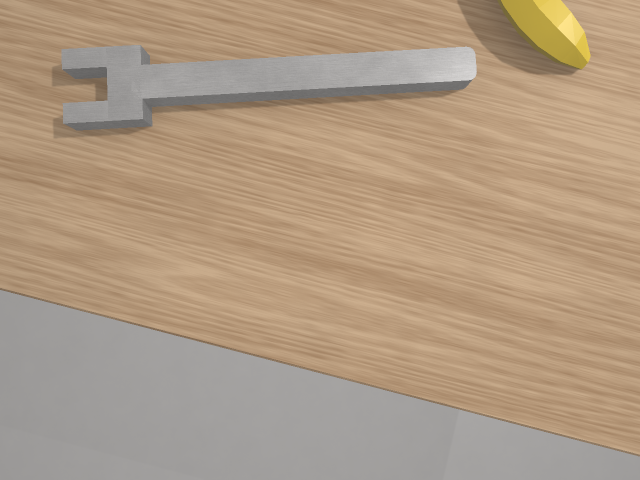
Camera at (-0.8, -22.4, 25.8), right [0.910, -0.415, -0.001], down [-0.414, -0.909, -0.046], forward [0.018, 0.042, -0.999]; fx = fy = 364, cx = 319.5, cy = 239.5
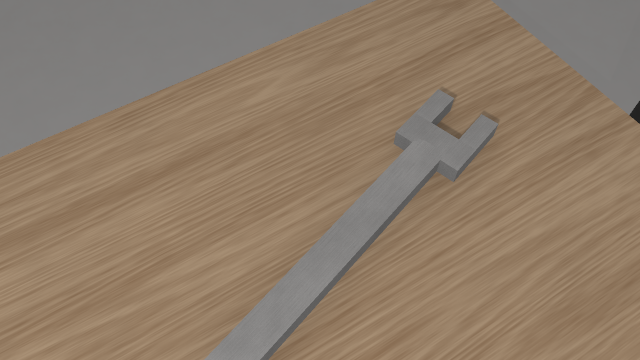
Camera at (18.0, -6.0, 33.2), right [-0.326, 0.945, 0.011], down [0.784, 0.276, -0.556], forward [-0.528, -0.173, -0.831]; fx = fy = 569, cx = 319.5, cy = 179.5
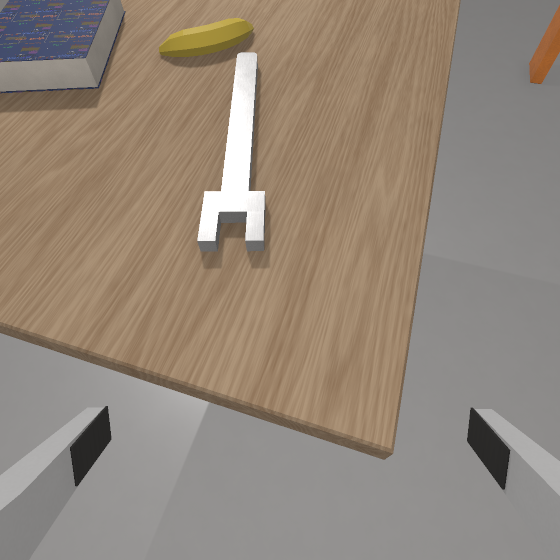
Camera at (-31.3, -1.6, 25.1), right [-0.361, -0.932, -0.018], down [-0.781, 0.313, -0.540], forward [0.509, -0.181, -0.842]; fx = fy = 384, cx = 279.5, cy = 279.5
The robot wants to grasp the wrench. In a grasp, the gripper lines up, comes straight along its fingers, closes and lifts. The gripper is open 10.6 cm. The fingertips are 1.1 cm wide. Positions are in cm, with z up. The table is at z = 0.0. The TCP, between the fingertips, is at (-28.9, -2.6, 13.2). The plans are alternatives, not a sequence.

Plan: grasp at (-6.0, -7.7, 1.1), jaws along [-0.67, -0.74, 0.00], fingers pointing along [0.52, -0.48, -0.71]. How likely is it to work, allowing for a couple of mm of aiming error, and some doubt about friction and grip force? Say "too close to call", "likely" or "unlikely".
unlikely

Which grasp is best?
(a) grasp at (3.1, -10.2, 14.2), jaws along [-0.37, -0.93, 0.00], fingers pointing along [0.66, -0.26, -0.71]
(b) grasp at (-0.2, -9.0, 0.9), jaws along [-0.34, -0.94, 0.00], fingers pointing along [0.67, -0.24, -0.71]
(b)
